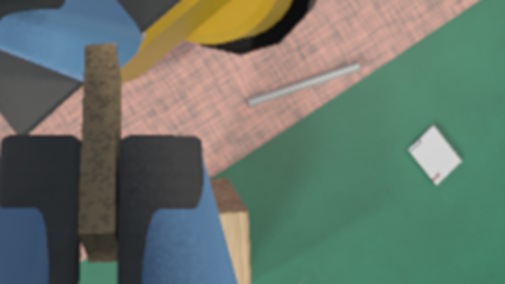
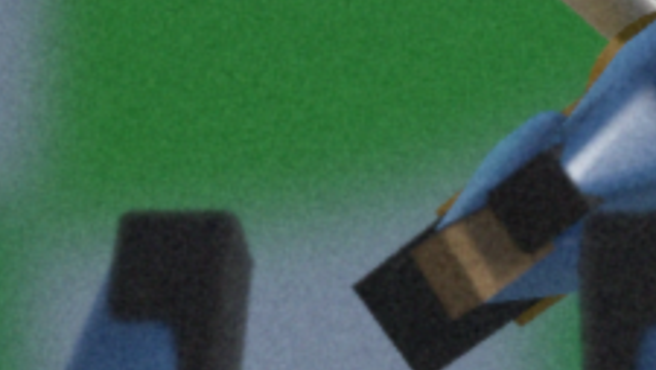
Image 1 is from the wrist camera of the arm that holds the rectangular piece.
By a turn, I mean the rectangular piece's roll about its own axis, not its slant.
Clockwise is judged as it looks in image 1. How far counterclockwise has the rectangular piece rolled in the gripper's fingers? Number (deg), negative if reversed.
+4
